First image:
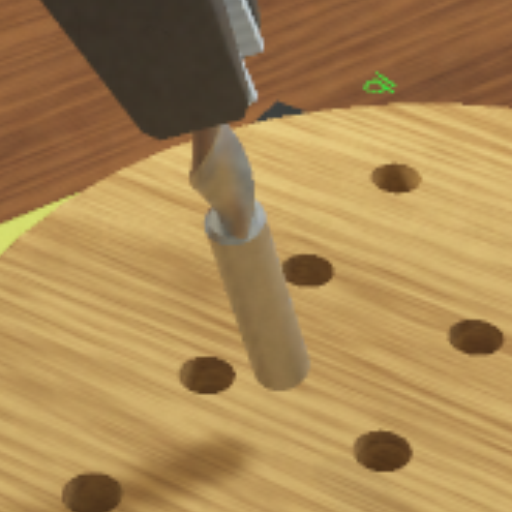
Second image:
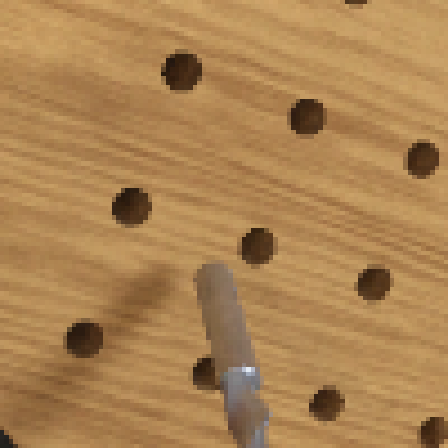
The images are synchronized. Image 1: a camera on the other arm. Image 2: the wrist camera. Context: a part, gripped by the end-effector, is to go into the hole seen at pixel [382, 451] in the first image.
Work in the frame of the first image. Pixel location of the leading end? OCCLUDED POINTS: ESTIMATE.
(282, 369)
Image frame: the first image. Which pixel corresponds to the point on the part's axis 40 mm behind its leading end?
(216, 165)
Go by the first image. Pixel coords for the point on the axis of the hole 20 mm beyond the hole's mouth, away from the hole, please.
(391, 324)
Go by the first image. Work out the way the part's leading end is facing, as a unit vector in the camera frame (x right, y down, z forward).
[0.21, 0.65, 0.73]
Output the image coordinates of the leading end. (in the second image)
(212, 275)
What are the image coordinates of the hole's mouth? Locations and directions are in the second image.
(257, 247)
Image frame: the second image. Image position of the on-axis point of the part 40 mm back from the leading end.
(250, 423)
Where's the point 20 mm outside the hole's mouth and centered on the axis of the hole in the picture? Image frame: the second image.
(297, 276)
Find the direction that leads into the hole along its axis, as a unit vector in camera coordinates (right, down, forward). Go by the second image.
[-0.38, -0.22, 0.90]
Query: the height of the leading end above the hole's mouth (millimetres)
11.7 mm
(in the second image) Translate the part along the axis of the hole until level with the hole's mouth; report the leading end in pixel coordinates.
(192, 258)
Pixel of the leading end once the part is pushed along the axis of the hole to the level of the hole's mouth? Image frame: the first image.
(280, 442)
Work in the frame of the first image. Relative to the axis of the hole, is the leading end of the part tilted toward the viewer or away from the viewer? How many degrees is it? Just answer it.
away, 17 deg
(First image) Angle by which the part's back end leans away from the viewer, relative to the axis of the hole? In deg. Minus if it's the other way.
-17
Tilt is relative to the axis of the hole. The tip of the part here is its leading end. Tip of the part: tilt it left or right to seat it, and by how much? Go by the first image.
Left by 11°
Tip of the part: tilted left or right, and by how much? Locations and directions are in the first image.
Right by 11°
